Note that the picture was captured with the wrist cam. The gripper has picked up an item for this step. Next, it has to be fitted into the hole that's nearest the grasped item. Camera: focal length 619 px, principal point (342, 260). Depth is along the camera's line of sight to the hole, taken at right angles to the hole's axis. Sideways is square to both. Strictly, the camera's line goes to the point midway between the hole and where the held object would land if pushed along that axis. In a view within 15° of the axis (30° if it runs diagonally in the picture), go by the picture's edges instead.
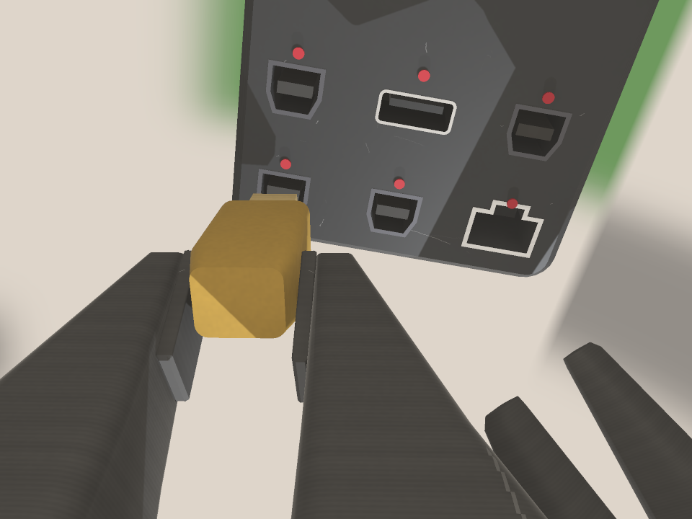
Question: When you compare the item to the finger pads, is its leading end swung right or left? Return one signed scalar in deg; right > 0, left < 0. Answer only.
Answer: 0

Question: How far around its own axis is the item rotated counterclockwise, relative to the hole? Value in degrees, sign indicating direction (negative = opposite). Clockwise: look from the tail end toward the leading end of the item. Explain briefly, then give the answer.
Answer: Across its leading end, its midline runs from (254, 212) to (297, 212)
Matched to the hole, that would run from (254, 208) to (297, 216)
So it's rolled about 10° counterclockwise
Final answer: 10

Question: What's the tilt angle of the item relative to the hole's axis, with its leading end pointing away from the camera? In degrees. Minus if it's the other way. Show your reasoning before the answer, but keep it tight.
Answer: Leading end at (276, 212)
30 mm back along its center line: (248, 279)
If it were straight, that would be at (241, 310)
The difference has a component of 29.0 px closer to the camera
At about 5.64 px/mm, that's 29.0 / 5.64 = 5.1 mm
Its tail end leans asin(5.1 / 30) = 10° that way, so its leading end points farther from the camera
Final answer: 10

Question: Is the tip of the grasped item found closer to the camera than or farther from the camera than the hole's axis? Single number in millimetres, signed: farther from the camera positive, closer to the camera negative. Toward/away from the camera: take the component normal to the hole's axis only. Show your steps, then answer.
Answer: Leading end at (276, 212), hole at (282, 194)
Gap along the axis ≈ 7.3 mm
Pushed straight in, it lands at (282, 194)
Its miss has a component of 0.1 px farther from the camera
Scale that way ≈ 4.57 px/mm
Offset = 0.1 / 4.57 = 0.0 mm
Final answer: 0.0

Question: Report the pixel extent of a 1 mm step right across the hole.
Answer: 5.2
